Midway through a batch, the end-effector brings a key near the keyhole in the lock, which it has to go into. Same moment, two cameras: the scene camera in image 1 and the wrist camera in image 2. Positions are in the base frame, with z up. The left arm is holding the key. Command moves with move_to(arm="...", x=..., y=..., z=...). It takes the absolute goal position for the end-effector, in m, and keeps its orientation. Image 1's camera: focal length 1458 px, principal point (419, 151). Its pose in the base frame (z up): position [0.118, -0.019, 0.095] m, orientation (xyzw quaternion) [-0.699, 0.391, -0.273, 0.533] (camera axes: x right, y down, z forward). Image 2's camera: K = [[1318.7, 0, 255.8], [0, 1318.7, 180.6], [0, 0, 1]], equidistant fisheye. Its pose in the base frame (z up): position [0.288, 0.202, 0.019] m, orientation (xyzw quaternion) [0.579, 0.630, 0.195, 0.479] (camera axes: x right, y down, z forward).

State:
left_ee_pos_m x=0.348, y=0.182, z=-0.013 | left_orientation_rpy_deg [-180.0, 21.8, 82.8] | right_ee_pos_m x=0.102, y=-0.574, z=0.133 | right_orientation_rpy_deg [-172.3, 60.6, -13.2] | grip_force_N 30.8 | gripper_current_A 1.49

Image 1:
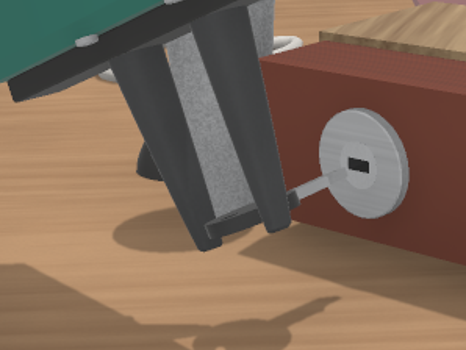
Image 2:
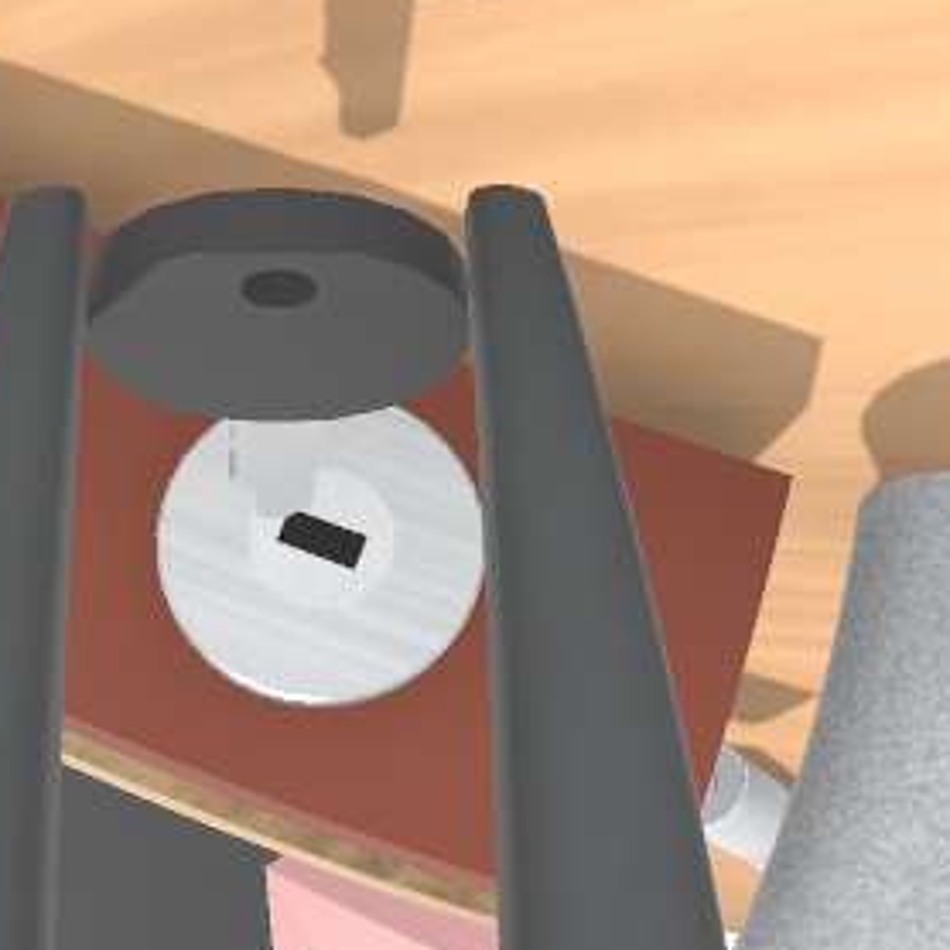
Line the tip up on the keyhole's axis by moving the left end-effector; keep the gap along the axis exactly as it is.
move_to(arm="left", x=0.348, y=0.186, z=-0.014)
